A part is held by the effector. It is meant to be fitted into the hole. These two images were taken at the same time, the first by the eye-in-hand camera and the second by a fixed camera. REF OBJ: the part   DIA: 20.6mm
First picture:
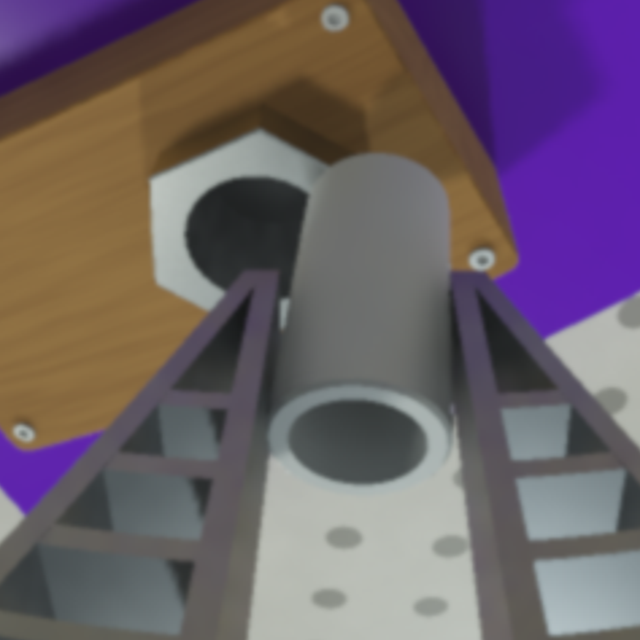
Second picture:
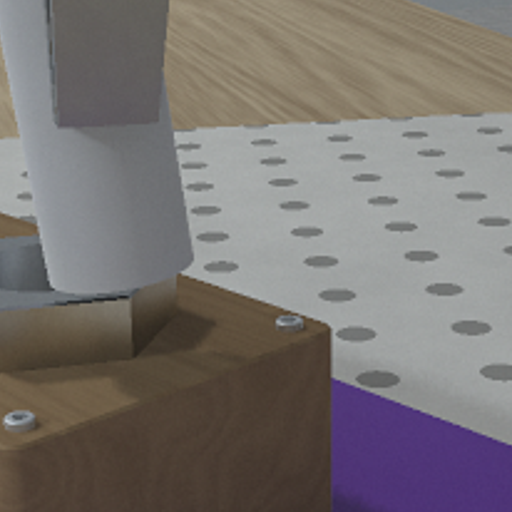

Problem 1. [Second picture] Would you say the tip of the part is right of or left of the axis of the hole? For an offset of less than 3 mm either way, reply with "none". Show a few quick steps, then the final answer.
Tip at [121, 269], hole at [49, 266]
Gap along the axis ≈ 4.4 mm
Pushed straight in, it lands at [123, 298]
Its miss has a component of 71.6 px right
Scale that way ≈ 6.82 px/mm
Offset = 71.6 / 6.82 = 10.5 mm
So: right

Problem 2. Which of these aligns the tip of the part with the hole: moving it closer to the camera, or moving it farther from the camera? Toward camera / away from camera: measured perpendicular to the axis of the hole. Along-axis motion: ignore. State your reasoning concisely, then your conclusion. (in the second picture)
The second picture: tip at [121, 269], hole at [49, 266]
The first picture: tip at [378, 210], hole at [259, 240]
Let g be the gap along the axis, d the offset away from the second picture's camera, and s the offset to the right in the second picture
s ≈ 10.5 mm
In the second picture it looks -1.1 mm out along the axis: 0.95 g + 0.31 d - 0.01 s = -1.1
In the first picture it looks 16.1 mm across the axis (right is positive): -1.0 d - 0.06 s = 16.1
Solving: g = 4.4 mm, d = -16.7 mm
So: farther
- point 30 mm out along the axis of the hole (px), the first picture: [238, 353]
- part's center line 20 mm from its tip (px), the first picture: [371, 295]
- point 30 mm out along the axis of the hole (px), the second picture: [34, 68]
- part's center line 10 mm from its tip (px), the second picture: [109, 200]
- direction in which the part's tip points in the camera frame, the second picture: [0.17, 0.92, 0.34]
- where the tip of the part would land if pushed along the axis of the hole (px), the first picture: [378, 196]

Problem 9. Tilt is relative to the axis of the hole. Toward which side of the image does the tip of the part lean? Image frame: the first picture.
Right

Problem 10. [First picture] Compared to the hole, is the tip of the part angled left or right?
Right.
